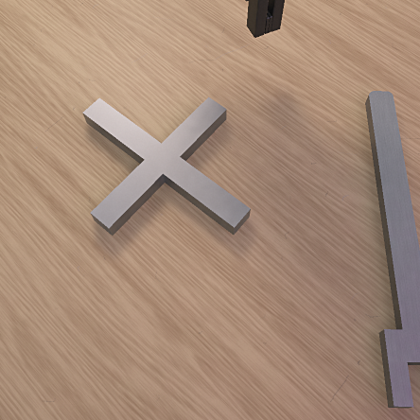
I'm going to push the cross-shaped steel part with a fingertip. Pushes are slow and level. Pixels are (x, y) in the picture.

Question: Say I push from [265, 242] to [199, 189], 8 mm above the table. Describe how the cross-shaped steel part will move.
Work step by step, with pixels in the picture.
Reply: In the picture, it goes mostly left.
The center of mass is at [163, 162].
The push's line passes through the center of mass.
Pushing left, through the center of mass, slides it with almost no turn.
Answer: It slides along with almost no turn.
